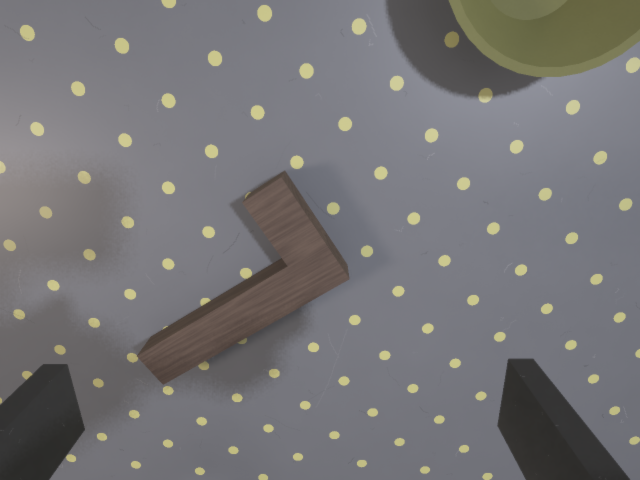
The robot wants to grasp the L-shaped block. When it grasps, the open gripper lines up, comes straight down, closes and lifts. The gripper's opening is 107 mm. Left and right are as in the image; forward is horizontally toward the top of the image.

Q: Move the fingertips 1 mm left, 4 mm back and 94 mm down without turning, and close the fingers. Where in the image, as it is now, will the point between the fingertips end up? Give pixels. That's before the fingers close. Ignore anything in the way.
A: (303, 262)

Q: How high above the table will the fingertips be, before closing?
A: 18 mm

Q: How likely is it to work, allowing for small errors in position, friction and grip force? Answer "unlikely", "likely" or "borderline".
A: borderline
